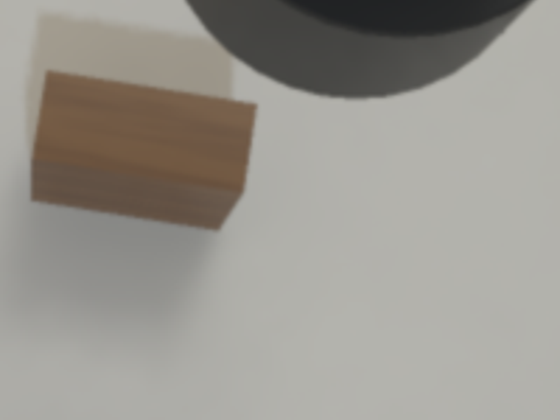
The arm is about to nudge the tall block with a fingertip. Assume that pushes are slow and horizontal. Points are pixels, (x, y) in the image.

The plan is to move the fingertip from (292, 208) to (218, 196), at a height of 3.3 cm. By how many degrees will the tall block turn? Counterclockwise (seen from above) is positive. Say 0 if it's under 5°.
0
